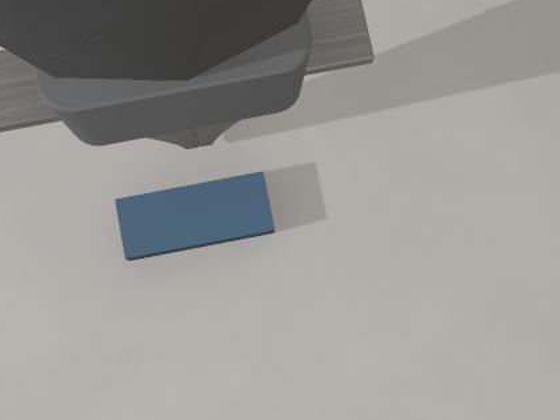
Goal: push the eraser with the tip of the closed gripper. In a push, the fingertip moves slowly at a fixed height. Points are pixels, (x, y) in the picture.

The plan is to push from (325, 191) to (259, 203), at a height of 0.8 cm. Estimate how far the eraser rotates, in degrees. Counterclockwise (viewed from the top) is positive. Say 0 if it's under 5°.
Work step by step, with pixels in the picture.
In the picture, it goes mostly left.
The center of mass is at (195, 216).
The push's line passes through the center of mass.
Pushing left, through the center of mass, slides it with almost no turn.
Answer: 0
